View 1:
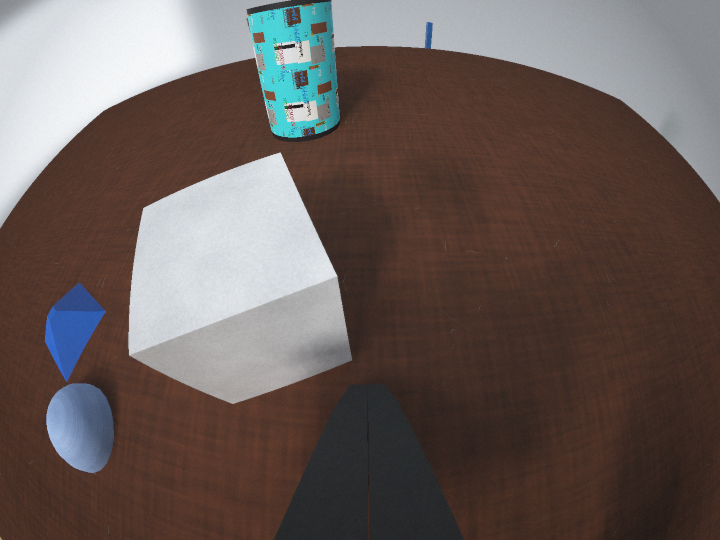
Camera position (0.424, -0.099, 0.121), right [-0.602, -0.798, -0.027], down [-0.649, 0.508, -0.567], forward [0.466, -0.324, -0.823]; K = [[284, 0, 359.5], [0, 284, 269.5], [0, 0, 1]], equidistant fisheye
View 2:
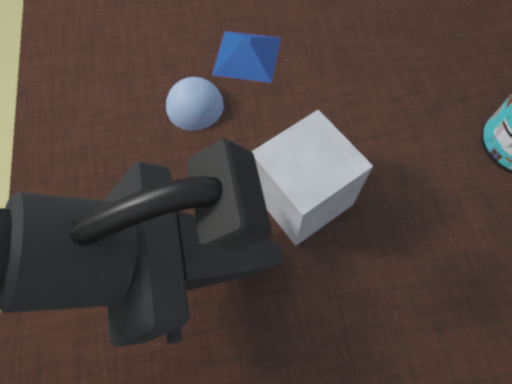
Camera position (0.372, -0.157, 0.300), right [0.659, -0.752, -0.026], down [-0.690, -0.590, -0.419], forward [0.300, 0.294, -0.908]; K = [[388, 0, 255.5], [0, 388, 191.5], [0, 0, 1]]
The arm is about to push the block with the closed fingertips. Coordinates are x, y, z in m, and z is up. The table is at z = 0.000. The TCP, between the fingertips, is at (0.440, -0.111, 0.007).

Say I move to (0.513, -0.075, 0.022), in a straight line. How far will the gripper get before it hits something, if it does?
About 0.016 m
